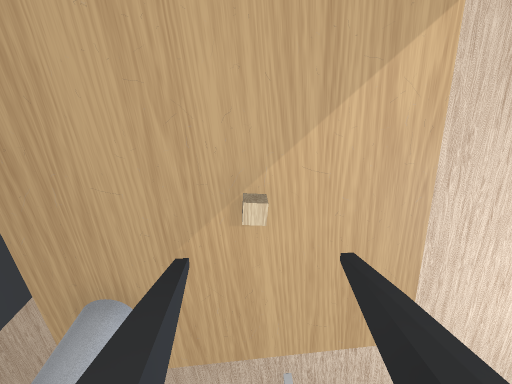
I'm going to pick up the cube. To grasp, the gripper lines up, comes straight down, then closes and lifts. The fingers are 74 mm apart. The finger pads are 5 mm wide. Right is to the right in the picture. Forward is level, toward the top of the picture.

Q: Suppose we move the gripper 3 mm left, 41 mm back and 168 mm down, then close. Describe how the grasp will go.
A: It's held firmly, and lifts cleanly.

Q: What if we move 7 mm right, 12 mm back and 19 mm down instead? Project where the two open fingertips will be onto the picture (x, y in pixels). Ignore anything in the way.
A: (209, 259) and (339, 254)

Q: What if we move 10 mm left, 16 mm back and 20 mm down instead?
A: (180, 263) and (309, 259)
